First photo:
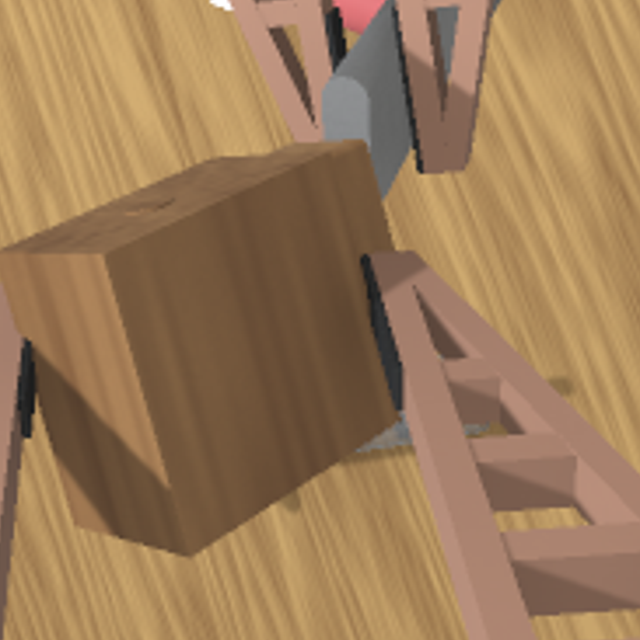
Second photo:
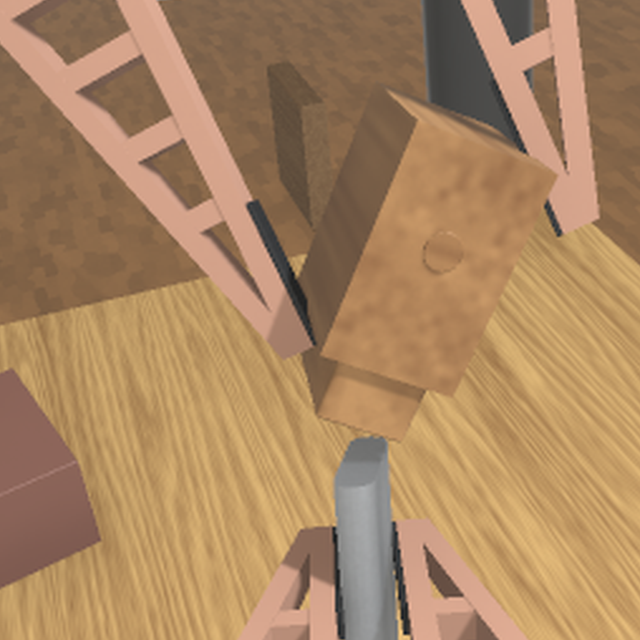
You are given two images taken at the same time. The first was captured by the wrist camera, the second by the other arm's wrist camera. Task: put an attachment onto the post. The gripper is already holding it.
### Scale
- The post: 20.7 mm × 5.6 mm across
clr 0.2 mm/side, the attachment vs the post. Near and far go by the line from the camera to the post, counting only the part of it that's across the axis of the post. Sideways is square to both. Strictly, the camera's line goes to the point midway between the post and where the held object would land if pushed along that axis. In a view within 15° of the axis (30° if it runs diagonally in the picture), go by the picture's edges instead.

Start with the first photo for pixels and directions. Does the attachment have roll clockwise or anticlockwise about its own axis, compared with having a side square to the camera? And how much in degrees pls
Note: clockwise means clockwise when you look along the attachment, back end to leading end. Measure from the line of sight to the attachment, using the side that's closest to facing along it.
clockwise, 20.6°
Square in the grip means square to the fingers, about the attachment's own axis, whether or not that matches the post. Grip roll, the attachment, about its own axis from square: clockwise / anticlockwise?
anticlockwise
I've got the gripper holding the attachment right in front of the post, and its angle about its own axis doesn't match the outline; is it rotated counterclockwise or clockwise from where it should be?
It's rotated 17.7° counterclockwise from where it should be.
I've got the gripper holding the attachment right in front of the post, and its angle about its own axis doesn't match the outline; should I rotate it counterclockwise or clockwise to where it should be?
Rotate it 17.7° clockwise.
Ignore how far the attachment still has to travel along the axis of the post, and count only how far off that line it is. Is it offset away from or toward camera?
Away
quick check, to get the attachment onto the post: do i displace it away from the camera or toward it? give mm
toward the camera, 6 mm
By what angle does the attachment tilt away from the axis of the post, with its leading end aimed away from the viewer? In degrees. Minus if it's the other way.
-11.0
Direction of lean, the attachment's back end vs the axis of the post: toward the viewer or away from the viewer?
away
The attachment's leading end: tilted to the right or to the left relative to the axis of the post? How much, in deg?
right, 23.9°
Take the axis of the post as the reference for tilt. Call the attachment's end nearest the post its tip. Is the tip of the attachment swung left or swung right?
It's swung right.
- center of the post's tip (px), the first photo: [347, 158]
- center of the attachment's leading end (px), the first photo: [356, 256]
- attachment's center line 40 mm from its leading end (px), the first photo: [90, 397]
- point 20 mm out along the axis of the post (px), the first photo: [299, 236]
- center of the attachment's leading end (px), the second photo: [345, 387]
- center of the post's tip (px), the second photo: [361, 460]
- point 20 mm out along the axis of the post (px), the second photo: [352, 320]
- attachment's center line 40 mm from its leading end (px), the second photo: [458, 126]
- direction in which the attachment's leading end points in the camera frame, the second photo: [-0.36, 0.86, 0.36]
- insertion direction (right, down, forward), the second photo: [0.07, 0.96, 0.27]
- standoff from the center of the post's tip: 8 mm
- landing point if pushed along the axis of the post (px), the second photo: [349, 440]
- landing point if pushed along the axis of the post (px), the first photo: [373, 224]
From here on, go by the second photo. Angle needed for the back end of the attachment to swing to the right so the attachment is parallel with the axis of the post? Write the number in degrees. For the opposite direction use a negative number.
-25.4
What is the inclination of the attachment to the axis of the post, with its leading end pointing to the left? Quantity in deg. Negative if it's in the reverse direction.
25.4
